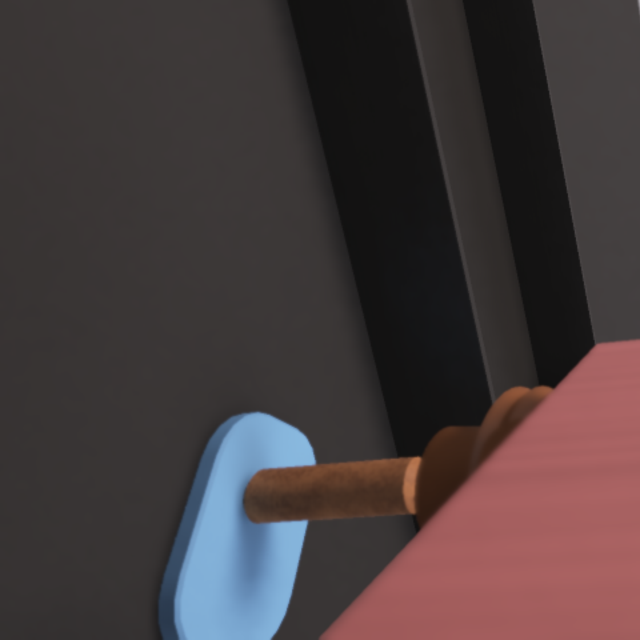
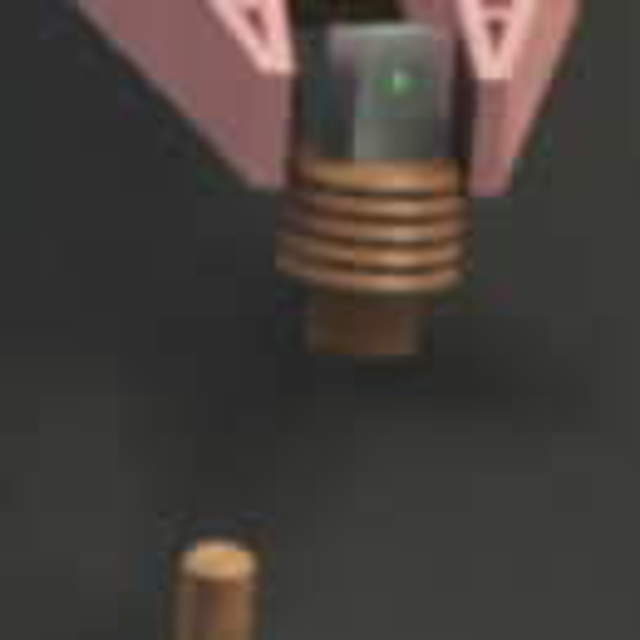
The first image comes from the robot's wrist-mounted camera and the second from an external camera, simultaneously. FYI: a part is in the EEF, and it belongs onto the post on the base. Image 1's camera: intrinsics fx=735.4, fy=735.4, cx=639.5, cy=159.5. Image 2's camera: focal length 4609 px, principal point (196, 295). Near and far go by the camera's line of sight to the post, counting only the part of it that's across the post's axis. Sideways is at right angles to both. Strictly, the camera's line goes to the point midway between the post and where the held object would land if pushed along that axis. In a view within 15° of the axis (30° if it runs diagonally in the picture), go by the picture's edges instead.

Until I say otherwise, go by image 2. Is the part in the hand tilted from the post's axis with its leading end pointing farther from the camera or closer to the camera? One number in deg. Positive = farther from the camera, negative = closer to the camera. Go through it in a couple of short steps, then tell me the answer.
If it were straight, the part would be seen about 68° from end-on
It's seen about 78° from end-on
Its rear end leans 78 - 68 = 10° farther from the camera, so its leading end points closer to the camera
Answer: -10
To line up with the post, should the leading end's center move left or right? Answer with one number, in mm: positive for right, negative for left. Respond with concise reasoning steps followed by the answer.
Leading end at (360, 347), post at (219, 553)
Gap along the axis ≈ 19.9 mm
Pushed straight on, it lands at (350, 476)
Its miss has a component of 125.7 px right
Scale that way ≈ 7.21 px/mm
Offset = 125.7 / 7.21 = 17.4 mm
Answer: -17.4
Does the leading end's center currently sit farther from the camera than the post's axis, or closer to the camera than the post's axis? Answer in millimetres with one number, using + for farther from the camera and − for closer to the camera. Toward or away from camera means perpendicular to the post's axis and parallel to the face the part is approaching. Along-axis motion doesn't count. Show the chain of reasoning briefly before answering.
Image 2: leading end at (360, 347), post at (219, 553)
Image 1: leading end at (445, 483), post at (422, 484)
Let g be the gap along the axis, d the offset away from image 2's camera, and s the offset to the right in image 2
s ≈ 17.4 mm
In image 2 it looks 30.1 mm out along the axis: 0.91 g + 0.42 d - 0.01 s = 30.1
In image 1 it looks 3.0 mm out along the axis: 0.9 g - 0.37 d - 0.23 s = 3.0
Solving: g = 19.8 mm, d = 29.2 mm
Answer: 29.2
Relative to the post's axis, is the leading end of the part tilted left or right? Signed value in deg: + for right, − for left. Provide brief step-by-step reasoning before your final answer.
Leading end at (360, 347)
30 mm back along its center line: (378, 136)
If it were straight, that would be at (375, 145)
The difference has a component of 2.8 px right
At about 7.24 px/mm, that's 2.8 / 7.24 = 0.4 mm
Its rear end leans asin(0.4 / 30) = 1° that way, so its leading end points left
Answer: -1
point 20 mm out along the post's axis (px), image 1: (526, 477)
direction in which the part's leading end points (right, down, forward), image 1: [-0.94, 0.12, 0.31]
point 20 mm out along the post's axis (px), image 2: (227, 418)
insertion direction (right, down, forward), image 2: [-0.05, 0.93, 0.37]
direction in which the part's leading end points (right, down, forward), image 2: [-0.07, 0.98, 0.21]
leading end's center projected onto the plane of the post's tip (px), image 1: (314, 492)
